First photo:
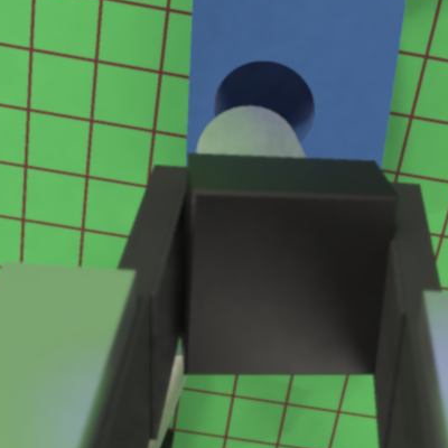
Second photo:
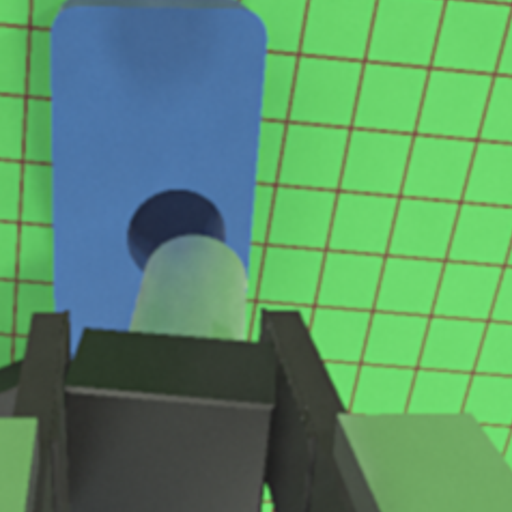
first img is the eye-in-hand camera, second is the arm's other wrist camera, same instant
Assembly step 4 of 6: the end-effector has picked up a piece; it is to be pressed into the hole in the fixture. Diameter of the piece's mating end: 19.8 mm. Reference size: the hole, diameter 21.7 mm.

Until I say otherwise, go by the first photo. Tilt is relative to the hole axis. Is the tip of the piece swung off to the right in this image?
No.
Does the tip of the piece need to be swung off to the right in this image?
Yes.
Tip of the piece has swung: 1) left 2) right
1
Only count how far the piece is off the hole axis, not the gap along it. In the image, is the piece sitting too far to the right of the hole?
No
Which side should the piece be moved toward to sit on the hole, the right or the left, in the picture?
right
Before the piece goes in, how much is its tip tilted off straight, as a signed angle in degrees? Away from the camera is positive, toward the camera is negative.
+7°
